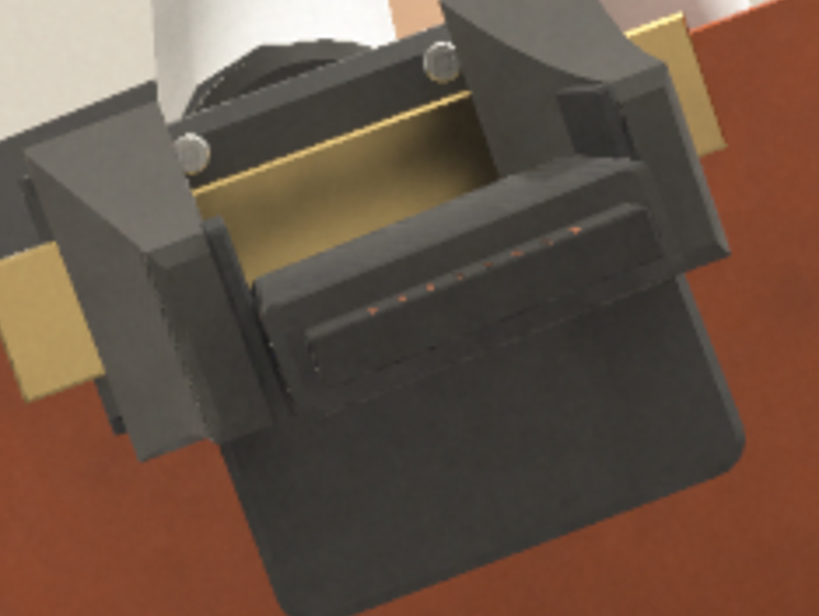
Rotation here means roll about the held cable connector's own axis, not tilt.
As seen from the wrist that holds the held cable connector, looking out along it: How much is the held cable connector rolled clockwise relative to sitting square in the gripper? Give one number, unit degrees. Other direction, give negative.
+2

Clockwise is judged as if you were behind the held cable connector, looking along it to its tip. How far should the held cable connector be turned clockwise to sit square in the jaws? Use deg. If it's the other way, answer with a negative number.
-2
